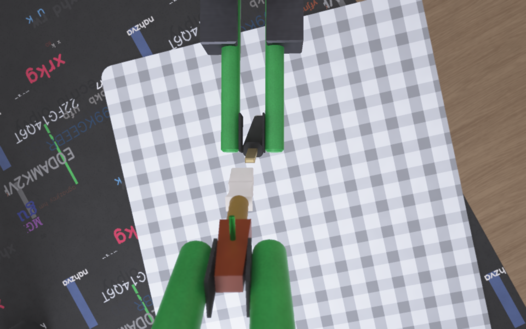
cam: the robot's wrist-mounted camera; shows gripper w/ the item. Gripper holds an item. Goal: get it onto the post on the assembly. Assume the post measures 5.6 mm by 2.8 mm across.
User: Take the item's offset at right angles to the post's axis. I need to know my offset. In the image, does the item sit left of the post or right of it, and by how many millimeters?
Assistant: Left of it, 2 mm

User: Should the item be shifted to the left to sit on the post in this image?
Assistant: No

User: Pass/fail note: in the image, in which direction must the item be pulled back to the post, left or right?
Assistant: Right

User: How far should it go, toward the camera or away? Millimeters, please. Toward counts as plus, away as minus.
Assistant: +1 mm

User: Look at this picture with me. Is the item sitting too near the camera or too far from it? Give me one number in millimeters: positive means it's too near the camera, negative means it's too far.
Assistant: -1 mm

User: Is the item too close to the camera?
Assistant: No.

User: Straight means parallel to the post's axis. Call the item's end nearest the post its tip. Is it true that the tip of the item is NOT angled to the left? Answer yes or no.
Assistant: no
